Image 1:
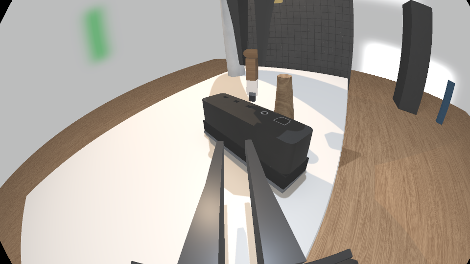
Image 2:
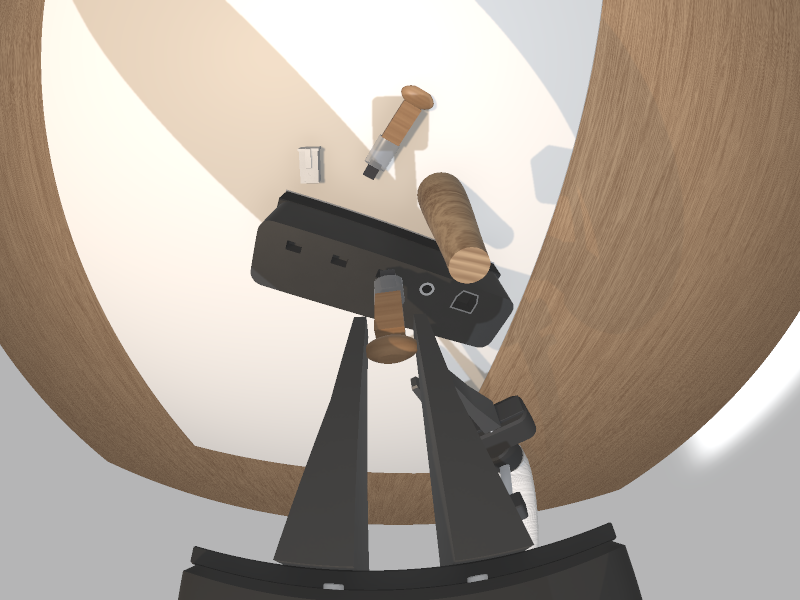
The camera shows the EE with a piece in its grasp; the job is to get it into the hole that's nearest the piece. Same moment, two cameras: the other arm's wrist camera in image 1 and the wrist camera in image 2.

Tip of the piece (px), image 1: (252, 100)
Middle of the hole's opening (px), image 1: (249, 106)
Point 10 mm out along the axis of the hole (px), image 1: (249, 100)
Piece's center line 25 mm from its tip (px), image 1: (252, 85)
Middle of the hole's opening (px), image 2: (384, 275)
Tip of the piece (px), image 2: (387, 273)
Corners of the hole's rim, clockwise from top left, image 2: (378, 268), (393, 273), (389, 281), (375, 277)
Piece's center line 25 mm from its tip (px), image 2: (388, 293)
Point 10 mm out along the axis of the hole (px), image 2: (384, 282)
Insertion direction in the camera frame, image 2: [-0.06, -0.55, 0.83]
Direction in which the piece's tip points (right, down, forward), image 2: [-0.06, -0.55, 0.83]
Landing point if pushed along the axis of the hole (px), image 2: (387, 267)
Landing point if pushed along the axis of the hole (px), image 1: (252, 105)
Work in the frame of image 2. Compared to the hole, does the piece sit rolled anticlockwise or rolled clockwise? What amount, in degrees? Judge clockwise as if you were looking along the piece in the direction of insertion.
Anticlockwise, 28.6°
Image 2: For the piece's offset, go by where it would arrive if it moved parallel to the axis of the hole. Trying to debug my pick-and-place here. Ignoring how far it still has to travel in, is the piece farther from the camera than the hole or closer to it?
Closer
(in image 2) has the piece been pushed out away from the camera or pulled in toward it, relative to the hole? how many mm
pulled in toward the camera, 6 mm
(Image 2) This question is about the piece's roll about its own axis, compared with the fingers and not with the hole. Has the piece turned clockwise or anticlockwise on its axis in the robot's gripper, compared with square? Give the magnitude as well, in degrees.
Anticlockwise, 5.4°
